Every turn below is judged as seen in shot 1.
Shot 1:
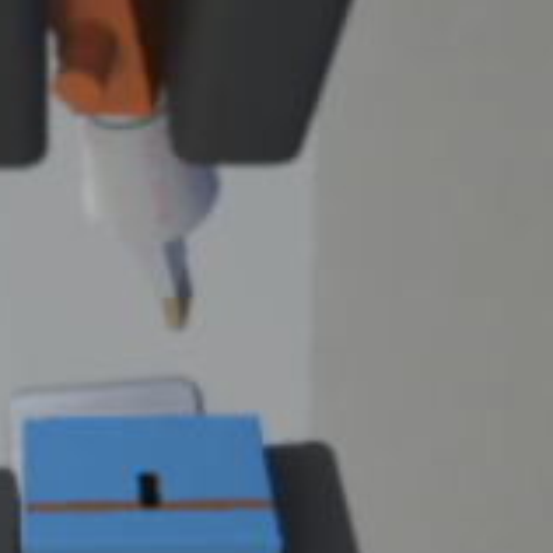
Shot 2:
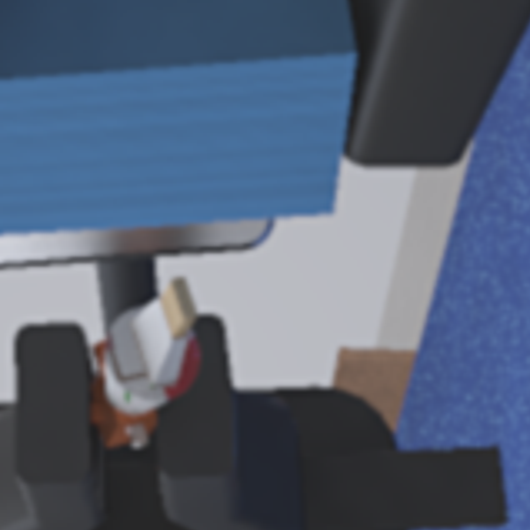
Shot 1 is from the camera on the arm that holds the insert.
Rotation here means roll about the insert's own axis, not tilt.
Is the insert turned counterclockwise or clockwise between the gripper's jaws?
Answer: Clockwise
